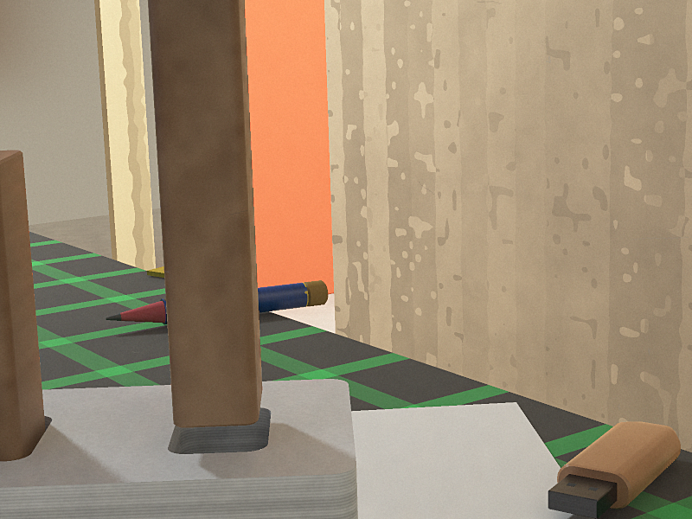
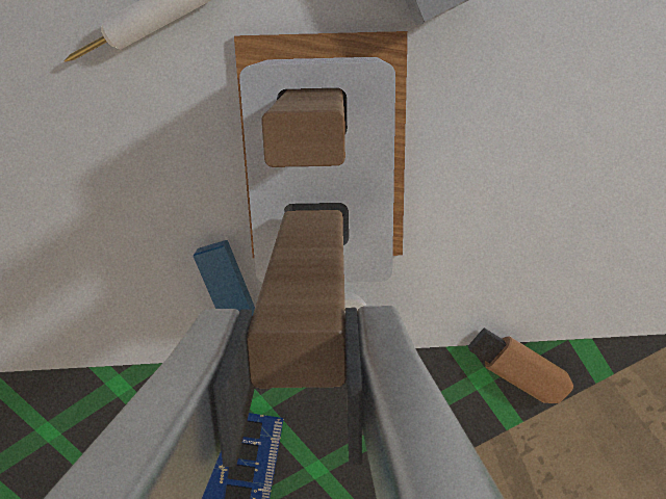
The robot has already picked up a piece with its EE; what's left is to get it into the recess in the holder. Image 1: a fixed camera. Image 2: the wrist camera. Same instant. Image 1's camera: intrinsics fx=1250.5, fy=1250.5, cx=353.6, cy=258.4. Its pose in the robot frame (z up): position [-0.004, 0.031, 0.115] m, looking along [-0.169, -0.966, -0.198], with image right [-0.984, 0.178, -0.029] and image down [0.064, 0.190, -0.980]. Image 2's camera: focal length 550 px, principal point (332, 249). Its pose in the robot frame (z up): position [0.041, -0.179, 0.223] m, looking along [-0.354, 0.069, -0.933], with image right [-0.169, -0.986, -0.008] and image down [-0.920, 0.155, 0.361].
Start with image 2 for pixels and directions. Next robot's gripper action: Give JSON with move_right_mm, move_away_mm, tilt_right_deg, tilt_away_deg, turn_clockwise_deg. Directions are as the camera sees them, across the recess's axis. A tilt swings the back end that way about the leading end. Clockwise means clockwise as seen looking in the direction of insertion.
{"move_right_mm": 0.8, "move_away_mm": -0.1, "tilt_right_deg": 0, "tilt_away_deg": 0, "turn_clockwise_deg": 0}
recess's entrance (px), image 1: (221, 429)
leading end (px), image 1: (219, 407)
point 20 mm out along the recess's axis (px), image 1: (215, 308)
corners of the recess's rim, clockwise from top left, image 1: (180, 410), (271, 406), (267, 450), (165, 455)
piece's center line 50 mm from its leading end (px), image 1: (203, 92)
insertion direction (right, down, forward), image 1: [0.03, 0.98, 0.20]
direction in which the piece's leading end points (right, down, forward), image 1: [0.03, 0.98, 0.20]
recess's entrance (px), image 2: (316, 225)
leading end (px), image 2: (313, 229)
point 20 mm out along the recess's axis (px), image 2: (313, 246)
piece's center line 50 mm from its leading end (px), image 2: (304, 296)
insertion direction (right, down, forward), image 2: [0.01, -0.36, 0.93]
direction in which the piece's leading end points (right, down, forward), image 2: [0.01, -0.36, 0.93]
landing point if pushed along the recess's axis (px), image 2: (313, 225)
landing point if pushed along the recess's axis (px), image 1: (220, 431)
